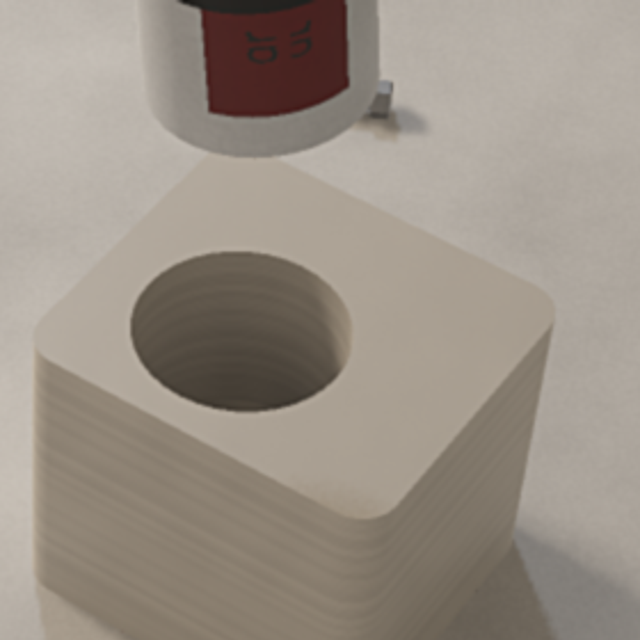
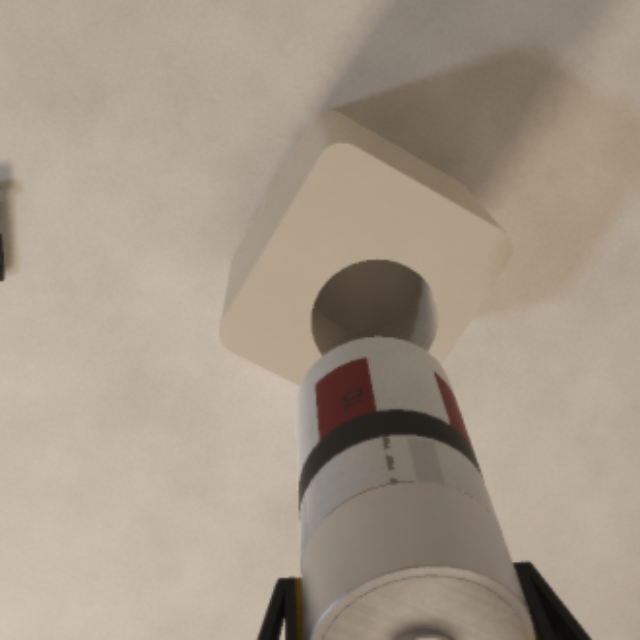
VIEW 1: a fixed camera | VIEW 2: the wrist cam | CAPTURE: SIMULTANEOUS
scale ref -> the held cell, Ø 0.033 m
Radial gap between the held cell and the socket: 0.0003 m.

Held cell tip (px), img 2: (374, 405)
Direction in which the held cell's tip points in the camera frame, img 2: [-0.08, -0.33, 0.94]
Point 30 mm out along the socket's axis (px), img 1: (253, 181)
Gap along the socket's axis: 44.5 mm
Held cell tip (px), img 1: (261, 79)
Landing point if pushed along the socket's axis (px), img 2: (355, 321)
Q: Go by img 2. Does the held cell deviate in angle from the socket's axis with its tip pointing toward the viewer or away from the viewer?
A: Toward
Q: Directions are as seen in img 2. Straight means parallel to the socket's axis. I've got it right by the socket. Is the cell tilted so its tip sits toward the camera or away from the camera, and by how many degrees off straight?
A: Tip toward the camera, 6°
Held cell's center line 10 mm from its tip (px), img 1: (258, 22)
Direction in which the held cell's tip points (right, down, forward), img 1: [0.06, 0.62, 0.78]
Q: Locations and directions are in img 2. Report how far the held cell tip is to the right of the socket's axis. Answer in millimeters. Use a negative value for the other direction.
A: -4.9
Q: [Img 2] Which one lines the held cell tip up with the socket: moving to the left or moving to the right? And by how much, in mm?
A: 4.9 mm right
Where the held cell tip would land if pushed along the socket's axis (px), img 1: (243, 305)
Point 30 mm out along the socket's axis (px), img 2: (389, 372)
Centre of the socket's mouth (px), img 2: (375, 320)
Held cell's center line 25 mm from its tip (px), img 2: (389, 486)
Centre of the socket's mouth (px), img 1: (241, 329)
